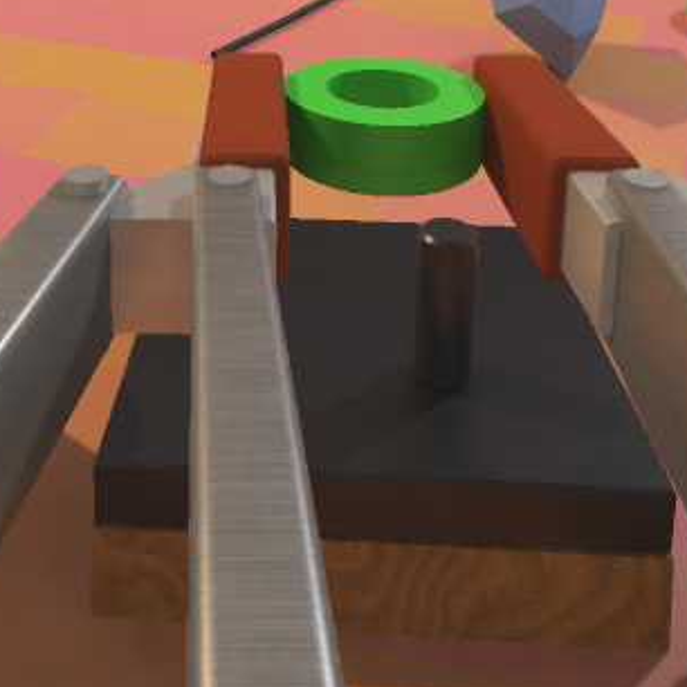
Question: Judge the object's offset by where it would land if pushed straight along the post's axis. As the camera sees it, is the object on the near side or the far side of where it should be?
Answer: the near side
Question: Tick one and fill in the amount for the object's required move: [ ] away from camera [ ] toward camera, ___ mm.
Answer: Away from camera, 15.8 mm
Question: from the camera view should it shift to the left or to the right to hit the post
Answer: to the right
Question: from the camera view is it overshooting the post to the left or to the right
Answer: to the left
